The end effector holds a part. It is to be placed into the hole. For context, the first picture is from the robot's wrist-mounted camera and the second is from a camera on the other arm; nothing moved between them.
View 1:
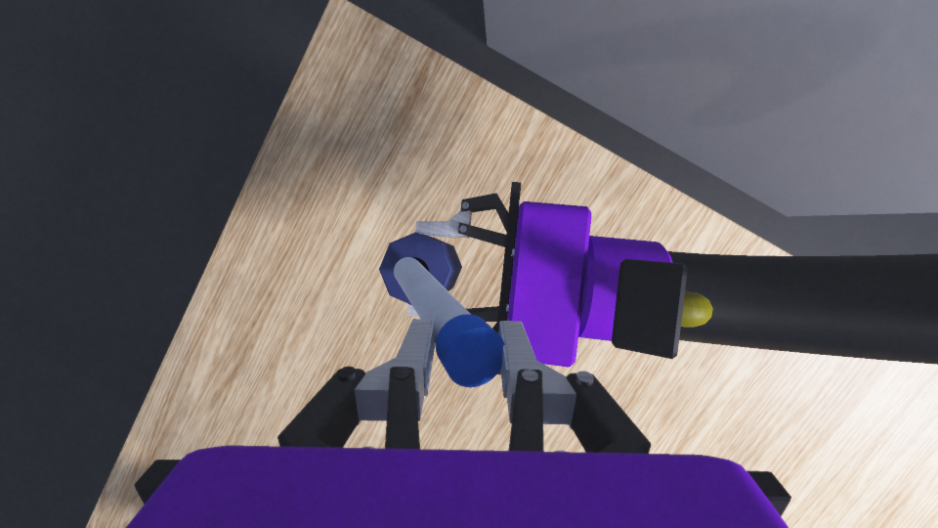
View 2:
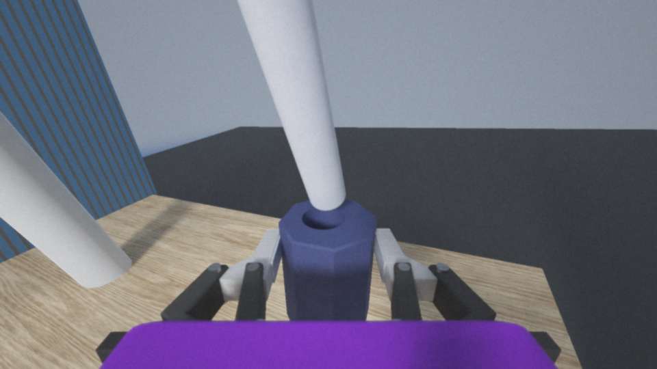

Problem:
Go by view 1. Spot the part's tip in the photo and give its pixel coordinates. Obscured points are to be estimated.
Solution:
(407, 270)
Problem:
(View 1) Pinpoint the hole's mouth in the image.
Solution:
(413, 273)
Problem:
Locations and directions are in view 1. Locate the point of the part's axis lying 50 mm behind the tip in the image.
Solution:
(426, 294)
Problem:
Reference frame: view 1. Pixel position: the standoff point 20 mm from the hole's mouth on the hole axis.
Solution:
(405, 274)
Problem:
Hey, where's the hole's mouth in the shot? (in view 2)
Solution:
(323, 217)
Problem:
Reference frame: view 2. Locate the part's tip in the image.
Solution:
(327, 196)
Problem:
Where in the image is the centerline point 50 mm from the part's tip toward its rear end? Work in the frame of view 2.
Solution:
(303, 103)
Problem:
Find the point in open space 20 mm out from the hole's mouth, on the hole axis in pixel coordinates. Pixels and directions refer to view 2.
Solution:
(323, 179)
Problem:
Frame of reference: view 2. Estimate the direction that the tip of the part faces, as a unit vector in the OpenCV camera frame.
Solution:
[0.16, 0.63, 0.76]
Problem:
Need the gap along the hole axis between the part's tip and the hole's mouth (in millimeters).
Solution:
11 mm
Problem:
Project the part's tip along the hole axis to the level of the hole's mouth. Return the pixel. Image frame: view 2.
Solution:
(327, 216)
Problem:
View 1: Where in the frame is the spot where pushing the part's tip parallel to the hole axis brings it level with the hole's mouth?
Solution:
(411, 269)
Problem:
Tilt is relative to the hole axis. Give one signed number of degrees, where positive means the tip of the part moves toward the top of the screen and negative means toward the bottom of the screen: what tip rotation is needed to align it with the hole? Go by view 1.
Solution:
-11.5
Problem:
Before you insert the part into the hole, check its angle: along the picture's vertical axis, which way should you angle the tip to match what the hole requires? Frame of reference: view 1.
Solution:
Down
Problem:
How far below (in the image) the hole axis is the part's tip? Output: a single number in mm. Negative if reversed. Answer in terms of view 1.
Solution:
-2
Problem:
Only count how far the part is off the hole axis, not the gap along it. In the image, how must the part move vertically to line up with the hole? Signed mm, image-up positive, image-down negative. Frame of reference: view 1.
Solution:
-2 mm
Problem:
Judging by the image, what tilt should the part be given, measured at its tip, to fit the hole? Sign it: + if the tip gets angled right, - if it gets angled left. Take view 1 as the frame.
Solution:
25.0°
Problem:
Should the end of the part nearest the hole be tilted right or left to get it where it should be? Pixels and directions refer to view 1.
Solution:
right
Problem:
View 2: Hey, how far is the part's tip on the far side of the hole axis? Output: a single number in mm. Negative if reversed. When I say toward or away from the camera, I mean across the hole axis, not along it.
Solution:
1
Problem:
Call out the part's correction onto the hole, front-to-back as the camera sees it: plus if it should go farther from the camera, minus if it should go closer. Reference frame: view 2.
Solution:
-1 mm
